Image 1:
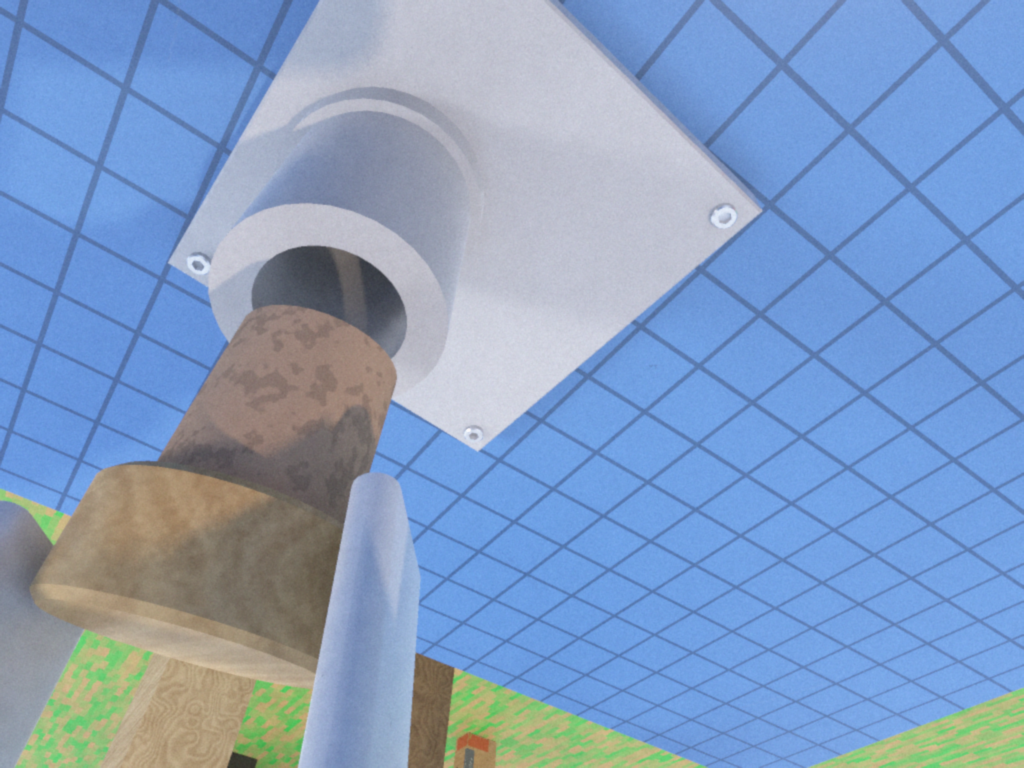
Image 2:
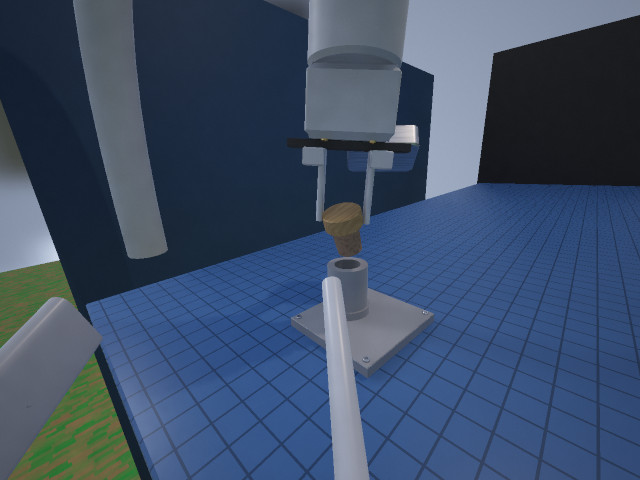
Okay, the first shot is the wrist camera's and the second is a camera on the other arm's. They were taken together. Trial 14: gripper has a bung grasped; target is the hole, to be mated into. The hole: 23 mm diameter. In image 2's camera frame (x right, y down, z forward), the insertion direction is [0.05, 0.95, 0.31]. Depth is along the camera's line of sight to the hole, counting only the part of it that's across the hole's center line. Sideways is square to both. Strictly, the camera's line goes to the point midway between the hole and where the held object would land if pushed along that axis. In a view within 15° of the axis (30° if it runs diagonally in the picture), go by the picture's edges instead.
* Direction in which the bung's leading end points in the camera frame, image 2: [0.24, 0.80, 0.54]
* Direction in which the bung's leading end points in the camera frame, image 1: [0.20, -0.82, 0.53]

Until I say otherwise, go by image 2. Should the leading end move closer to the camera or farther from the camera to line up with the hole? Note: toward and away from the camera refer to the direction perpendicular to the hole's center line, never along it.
Closer
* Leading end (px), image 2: x=349, y=249
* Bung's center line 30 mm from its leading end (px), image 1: x=221, y=578
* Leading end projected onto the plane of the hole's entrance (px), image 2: x=350, y=263
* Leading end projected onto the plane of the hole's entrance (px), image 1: x=342, y=304
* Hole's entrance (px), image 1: x=329, y=315
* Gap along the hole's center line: 13 mm

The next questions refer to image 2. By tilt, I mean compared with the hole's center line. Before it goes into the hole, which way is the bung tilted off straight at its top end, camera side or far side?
Camera side

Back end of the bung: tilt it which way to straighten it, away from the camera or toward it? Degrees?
Away from the camera, 16.8°
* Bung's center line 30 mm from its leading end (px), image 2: x=342, y=219

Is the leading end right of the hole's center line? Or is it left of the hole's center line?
Right
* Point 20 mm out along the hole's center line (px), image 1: x=290, y=403
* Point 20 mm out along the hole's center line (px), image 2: x=347, y=242

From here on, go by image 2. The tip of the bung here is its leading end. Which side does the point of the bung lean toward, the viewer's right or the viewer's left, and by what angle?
The viewer's right, 10.3°
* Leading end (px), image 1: x=319, y=357
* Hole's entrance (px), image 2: x=347, y=264
